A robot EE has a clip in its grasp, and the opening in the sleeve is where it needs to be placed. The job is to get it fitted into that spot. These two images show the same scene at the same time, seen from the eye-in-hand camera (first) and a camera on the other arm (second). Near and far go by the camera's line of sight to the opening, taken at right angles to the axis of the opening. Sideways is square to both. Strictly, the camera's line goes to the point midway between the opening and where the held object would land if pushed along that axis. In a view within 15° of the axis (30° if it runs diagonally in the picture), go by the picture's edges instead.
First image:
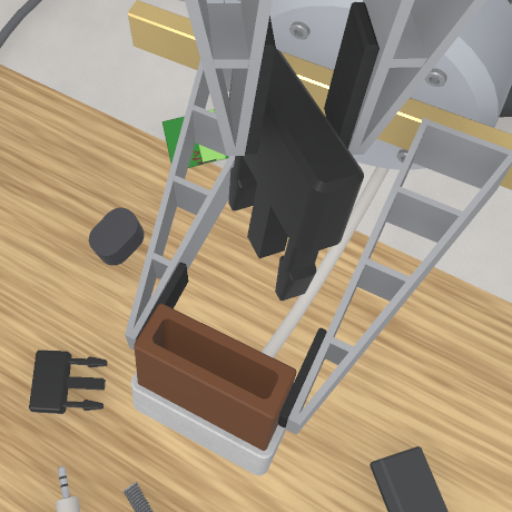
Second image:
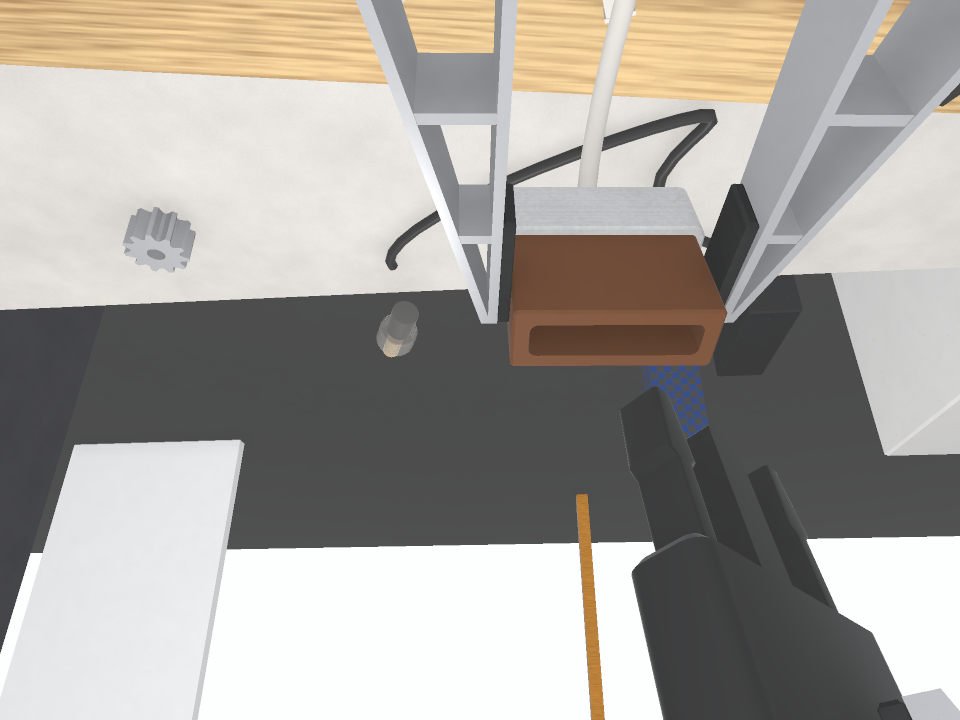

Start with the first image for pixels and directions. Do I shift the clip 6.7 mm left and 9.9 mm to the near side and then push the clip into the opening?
No. Swing the clip's rear end 2° to the near side, pivoting on its leading end. Roll it 41° counterclockwise, as seen from its rear end. Then make that move, and guide it straight in.

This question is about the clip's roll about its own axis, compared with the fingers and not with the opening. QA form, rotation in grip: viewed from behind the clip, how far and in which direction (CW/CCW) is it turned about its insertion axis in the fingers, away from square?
19° CCW

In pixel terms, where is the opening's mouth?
(214, 357)

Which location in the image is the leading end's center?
(265, 245)

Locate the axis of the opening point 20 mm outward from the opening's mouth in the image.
(218, 311)

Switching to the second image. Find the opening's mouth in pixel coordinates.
(615, 340)

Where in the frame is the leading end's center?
(701, 443)

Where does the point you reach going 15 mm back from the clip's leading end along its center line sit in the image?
(745, 563)

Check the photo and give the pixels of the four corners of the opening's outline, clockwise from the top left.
(530, 325), (707, 324), (697, 355), (527, 355)

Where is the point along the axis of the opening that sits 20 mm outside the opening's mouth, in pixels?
(639, 444)

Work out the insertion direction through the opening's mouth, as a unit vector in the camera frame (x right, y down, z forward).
[-0.02, -0.71, 0.71]

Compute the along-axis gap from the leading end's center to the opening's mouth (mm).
29.1

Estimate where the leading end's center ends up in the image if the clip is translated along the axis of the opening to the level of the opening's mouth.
(650, 280)

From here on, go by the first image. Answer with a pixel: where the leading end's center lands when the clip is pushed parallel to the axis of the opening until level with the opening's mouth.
(252, 319)
